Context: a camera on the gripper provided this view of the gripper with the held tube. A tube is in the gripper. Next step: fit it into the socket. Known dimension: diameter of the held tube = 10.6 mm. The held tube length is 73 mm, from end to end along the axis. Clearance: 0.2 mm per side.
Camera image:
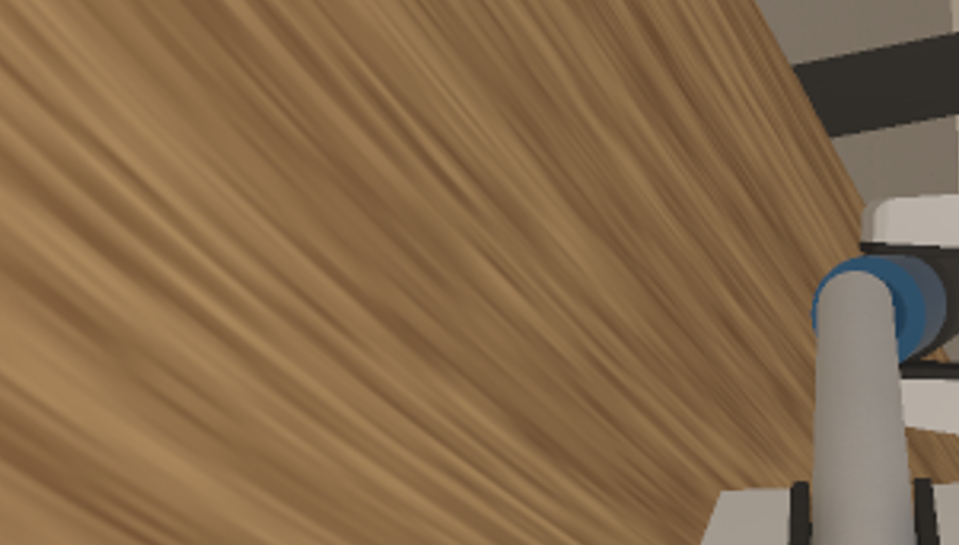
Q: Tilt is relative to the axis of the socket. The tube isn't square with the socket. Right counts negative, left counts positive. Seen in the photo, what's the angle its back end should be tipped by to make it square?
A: 11.8°
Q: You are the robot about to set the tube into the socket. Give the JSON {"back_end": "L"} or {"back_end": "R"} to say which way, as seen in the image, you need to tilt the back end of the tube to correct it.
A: {"back_end": "L"}
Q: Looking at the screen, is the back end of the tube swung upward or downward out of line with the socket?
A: downward
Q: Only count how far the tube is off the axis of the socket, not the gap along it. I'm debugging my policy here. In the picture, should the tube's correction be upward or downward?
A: Downward
